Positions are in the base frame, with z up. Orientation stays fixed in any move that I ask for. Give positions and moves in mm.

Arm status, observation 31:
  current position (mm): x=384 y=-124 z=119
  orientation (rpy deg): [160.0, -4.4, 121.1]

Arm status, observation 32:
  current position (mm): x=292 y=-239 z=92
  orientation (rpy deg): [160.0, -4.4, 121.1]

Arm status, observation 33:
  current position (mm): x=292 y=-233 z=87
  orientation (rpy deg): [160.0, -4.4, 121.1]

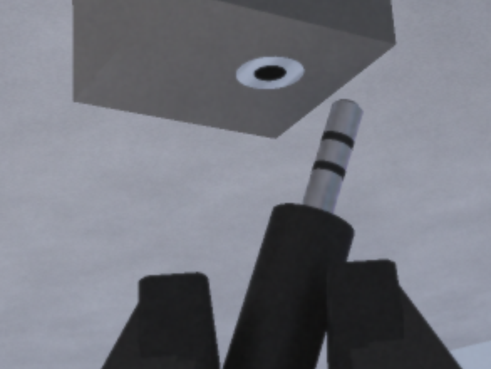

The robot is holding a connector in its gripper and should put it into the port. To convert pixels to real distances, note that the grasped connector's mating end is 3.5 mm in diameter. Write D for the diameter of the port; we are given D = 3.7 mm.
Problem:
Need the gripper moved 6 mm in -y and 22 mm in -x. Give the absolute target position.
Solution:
x=270 y=-239 z=87
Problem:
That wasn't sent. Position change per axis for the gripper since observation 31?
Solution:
x=-92 y=-109 z=-32
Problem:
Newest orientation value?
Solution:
[160.0, -4.4, 121.1]
